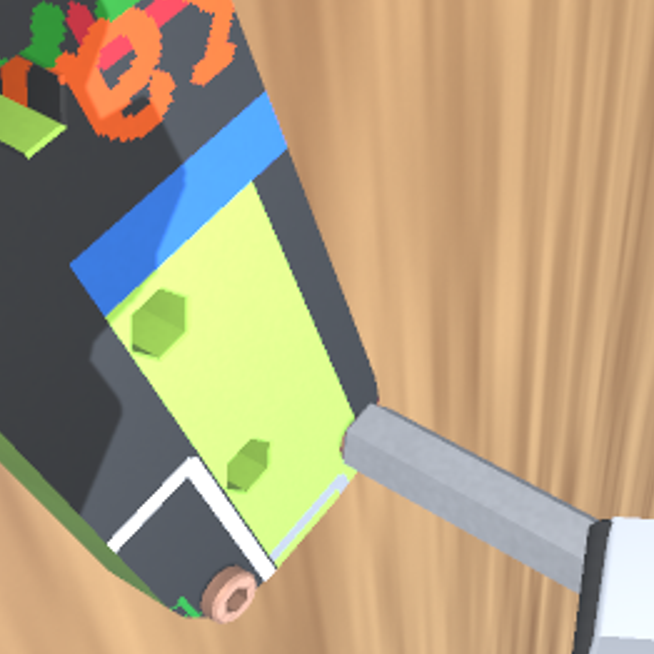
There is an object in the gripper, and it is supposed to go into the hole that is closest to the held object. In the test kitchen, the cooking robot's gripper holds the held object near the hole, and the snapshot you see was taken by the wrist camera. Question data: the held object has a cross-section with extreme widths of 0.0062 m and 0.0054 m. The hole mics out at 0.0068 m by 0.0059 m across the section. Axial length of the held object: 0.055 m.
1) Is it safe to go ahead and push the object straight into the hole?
Yes. It's lined up and straight, so guide it straight in.
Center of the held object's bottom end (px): (363, 433)
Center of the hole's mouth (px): (161, 325)
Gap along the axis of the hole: 22.3 mm
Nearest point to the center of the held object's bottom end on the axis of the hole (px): (362, 434)
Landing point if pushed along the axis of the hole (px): (162, 324)
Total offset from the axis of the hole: 0.1 mm
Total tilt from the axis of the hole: 0 deg
